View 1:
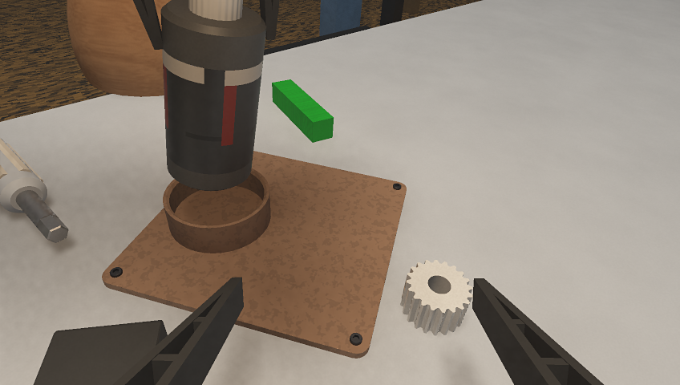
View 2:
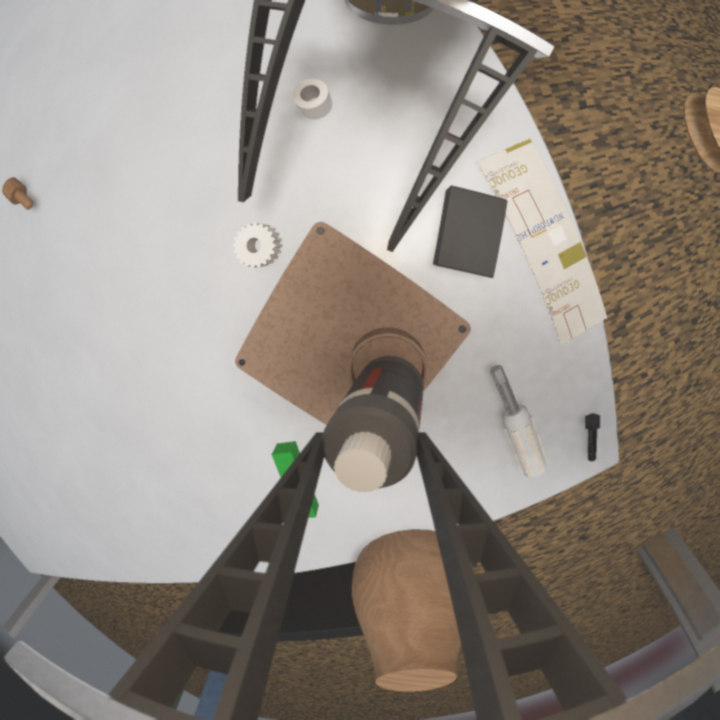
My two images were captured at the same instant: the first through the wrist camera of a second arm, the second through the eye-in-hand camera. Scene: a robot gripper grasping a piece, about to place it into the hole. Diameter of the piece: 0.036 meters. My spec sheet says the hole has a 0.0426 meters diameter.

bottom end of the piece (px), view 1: (210, 168)
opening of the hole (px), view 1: (217, 192)
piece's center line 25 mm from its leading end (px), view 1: (212, 120)
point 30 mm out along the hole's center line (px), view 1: (209, 136)
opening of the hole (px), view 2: (387, 373)
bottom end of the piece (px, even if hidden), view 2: (390, 386)
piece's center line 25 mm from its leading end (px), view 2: (384, 405)
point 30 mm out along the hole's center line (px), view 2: (388, 395)
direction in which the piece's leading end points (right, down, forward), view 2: [0.21, -0.28, 0.94]
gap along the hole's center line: 1.18 cm
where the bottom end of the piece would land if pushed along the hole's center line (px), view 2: (390, 378)
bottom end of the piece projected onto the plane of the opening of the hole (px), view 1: (213, 189)

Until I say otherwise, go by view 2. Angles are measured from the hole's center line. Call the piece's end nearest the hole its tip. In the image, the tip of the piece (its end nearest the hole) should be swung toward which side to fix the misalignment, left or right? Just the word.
left

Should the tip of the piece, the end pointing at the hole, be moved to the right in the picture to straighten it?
No

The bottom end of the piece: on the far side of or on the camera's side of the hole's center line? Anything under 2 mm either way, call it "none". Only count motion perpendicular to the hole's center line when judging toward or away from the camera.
far side

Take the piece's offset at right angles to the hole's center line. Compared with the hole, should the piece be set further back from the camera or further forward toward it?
Further forward

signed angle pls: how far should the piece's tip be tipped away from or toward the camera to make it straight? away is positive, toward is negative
-2°

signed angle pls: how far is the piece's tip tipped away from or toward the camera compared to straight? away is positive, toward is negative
+2°

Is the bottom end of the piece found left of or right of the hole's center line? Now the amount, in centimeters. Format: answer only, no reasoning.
0.14 cm right

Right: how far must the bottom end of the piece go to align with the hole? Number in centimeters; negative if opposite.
-0.14
